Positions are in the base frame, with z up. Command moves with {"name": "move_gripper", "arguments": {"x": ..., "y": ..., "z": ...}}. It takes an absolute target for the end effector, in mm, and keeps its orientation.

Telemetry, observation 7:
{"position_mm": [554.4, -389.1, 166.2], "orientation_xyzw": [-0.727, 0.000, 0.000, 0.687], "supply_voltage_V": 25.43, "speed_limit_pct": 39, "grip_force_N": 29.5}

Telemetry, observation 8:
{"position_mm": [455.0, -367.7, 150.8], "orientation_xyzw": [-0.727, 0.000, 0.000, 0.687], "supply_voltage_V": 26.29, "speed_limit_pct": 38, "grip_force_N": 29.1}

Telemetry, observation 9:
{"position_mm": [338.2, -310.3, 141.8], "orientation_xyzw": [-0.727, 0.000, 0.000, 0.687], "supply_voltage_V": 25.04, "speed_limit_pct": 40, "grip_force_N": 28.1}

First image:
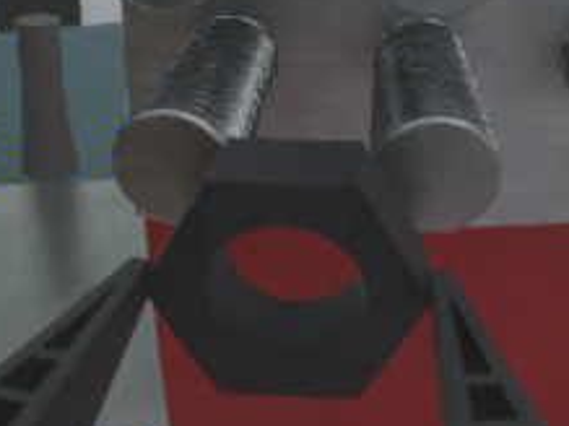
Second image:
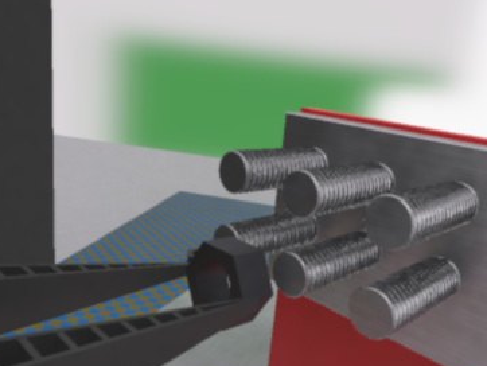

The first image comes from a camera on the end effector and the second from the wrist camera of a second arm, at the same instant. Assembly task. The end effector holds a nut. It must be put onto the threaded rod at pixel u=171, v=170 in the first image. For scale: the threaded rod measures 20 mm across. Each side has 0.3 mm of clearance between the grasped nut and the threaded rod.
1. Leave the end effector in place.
{"name": "move_gripper", "arguments": {"x": 338.2, "y": -310.3, "z": 141.8}}
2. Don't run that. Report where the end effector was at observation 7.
[554.4, -389.1, 166.2]
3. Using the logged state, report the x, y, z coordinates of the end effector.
[338.2, -310.3, 141.8]
